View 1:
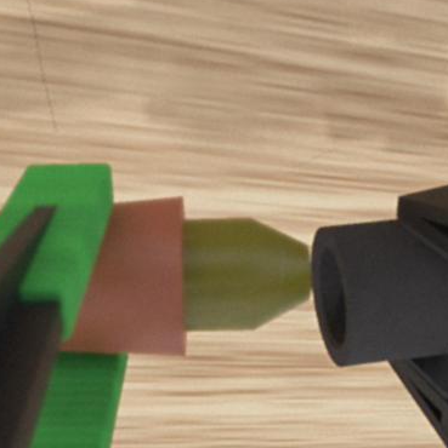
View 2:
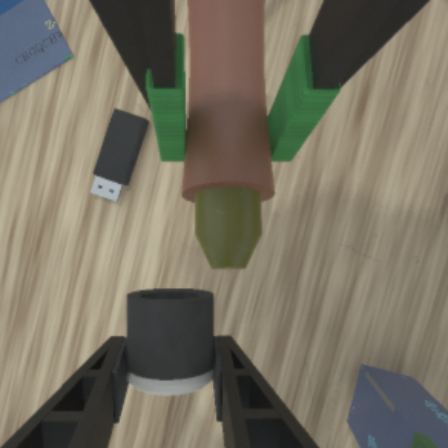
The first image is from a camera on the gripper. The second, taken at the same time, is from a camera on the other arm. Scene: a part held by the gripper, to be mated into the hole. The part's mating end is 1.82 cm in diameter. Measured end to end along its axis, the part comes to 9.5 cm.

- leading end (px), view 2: (228, 268)
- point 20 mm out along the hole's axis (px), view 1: (226, 307)
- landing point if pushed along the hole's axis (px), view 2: (228, 303)
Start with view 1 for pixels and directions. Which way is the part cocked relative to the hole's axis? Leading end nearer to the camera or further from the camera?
nearer
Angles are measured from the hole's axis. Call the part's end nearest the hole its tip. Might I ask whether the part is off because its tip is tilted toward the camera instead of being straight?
Yes
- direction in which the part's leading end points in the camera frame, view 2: [-0.01, 0.98, -0.19]
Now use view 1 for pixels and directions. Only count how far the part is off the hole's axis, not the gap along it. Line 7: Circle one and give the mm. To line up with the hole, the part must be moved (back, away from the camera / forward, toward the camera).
Back, away from the camera, 22 mm
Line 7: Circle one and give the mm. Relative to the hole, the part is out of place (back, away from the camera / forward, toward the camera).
Forward, toward the camera, 22 mm
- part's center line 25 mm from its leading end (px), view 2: (227, 178)
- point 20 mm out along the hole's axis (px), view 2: (171, 229)
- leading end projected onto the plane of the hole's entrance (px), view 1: (361, 265)
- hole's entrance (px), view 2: (170, 293)
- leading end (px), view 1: (307, 271)
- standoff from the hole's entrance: 9 mm
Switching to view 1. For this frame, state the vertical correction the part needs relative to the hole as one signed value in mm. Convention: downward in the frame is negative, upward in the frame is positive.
-5 mm
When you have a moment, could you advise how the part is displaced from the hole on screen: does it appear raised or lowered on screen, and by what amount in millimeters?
Raised, 5 mm
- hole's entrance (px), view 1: (329, 295)
